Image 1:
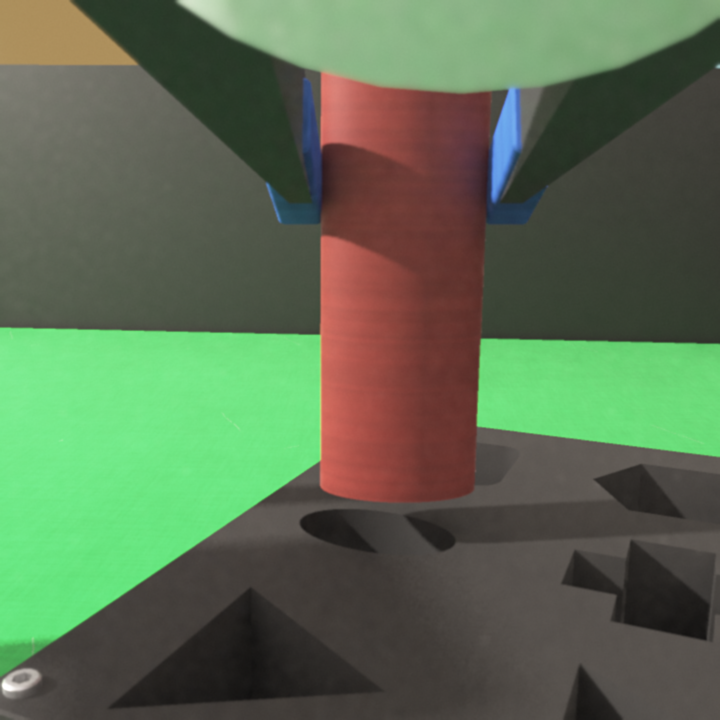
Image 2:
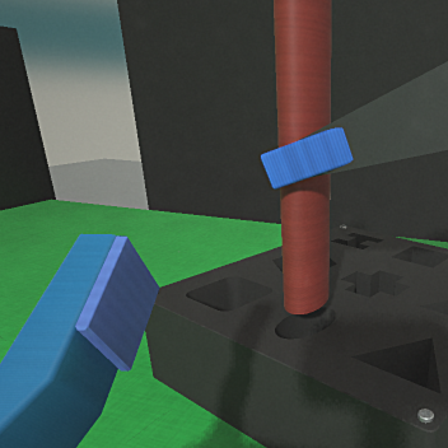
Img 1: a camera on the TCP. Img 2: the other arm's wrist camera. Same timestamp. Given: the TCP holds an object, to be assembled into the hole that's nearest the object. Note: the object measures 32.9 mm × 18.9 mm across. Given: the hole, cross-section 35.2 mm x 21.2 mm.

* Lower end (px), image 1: [397, 485]
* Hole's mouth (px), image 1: [375, 530]
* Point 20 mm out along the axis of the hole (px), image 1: [377, 441]
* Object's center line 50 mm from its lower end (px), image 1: [402, 250]
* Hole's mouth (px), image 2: [306, 321]
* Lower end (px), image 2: [307, 298]
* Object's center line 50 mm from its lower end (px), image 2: [305, 190]
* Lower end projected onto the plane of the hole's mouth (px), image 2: [307, 317]
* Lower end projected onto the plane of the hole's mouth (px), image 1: [396, 528]
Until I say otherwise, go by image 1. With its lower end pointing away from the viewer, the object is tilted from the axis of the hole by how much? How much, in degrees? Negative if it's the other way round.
0
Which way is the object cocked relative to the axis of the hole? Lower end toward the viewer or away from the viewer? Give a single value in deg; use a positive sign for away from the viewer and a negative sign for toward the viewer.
0
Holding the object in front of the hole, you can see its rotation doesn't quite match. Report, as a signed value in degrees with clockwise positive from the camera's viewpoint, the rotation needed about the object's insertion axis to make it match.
+22 degrees
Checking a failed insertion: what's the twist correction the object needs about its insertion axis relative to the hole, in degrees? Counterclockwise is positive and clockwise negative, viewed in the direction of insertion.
-22°
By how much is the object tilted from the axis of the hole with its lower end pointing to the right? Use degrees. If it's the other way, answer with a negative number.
0
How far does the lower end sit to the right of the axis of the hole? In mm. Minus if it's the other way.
4.4
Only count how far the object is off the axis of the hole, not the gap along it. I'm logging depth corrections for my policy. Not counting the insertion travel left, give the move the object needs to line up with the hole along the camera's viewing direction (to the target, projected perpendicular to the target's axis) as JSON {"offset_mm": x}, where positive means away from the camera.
{"offset_mm": -1.3}
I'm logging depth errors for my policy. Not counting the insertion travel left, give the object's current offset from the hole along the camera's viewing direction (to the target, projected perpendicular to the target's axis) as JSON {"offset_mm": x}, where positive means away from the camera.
{"offset_mm": 1.3}
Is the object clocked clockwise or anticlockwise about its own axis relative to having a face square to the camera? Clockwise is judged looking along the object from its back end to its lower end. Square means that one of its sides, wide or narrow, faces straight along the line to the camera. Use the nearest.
Anticlockwise
